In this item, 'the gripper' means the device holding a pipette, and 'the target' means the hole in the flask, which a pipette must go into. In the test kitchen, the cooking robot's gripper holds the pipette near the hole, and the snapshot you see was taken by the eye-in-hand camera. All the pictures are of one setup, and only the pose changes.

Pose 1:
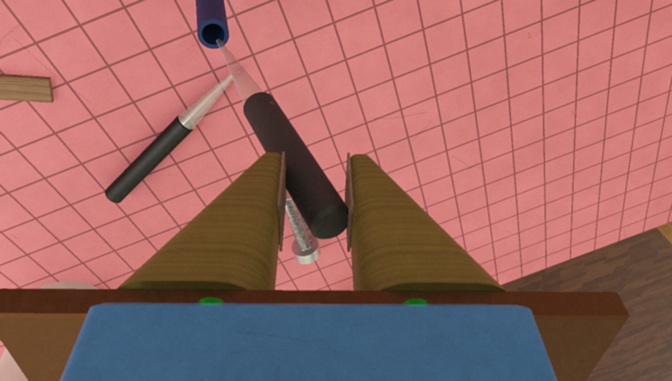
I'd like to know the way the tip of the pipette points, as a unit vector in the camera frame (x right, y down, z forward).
[-0.41, -0.61, 0.68]
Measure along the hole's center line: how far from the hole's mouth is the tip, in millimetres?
0.3 mm

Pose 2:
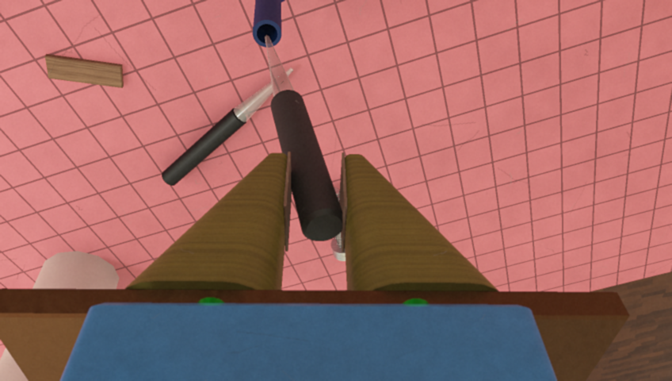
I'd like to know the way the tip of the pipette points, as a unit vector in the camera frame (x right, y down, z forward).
[-0.22, -0.64, 0.74]
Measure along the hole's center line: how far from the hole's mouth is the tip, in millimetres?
9.0 mm

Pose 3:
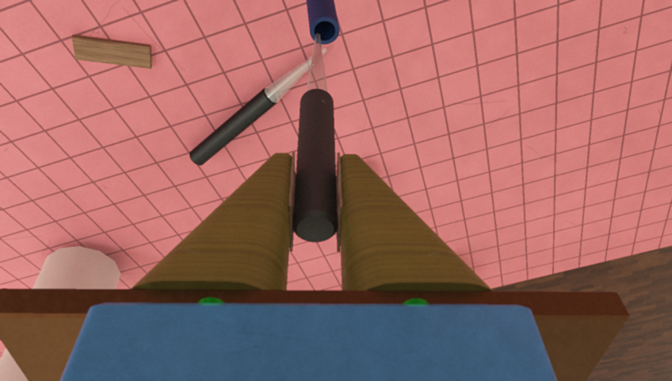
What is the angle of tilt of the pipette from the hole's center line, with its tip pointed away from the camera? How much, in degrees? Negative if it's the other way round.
6
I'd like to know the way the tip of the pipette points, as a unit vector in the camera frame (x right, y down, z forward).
[-0.02, -0.65, 0.76]
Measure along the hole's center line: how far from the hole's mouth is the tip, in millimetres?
0.2 mm

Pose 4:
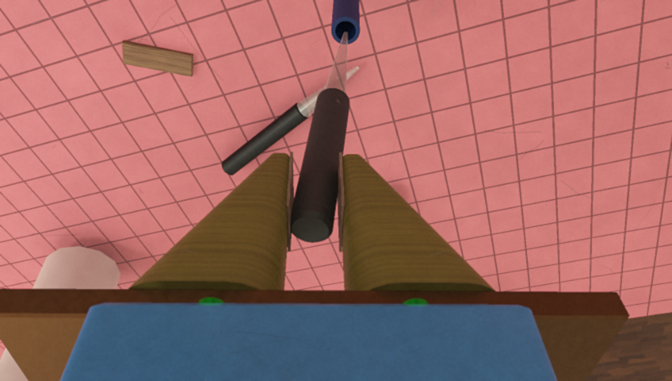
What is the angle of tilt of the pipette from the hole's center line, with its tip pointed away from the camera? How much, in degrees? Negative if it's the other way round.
0
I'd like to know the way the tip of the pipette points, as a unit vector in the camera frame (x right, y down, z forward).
[0.09, -0.66, 0.75]
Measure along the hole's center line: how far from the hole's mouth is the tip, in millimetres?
7.2 mm

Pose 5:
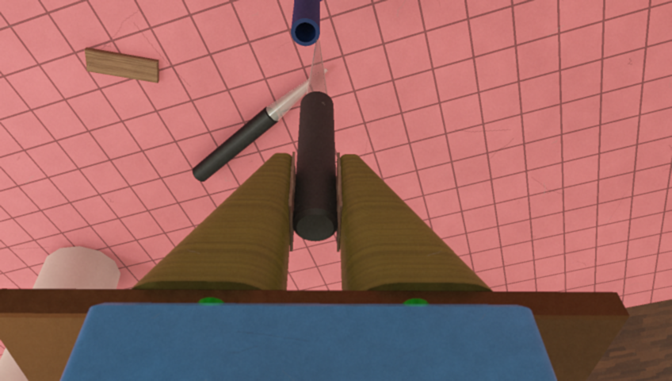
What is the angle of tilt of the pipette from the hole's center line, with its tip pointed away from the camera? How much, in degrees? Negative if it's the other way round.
1
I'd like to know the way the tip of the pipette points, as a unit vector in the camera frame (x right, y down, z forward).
[-0.02, -0.63, 0.77]
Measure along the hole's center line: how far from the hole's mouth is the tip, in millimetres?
5.3 mm

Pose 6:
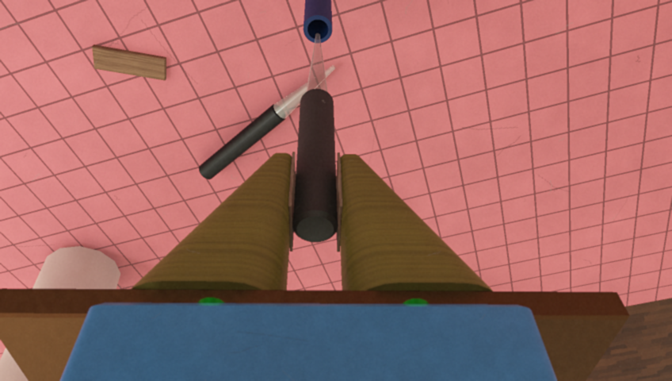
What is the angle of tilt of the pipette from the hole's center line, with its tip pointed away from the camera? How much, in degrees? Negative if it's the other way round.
0
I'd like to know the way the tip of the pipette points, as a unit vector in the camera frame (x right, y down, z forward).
[-0.02, -0.65, 0.76]
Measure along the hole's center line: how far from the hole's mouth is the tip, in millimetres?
5.4 mm
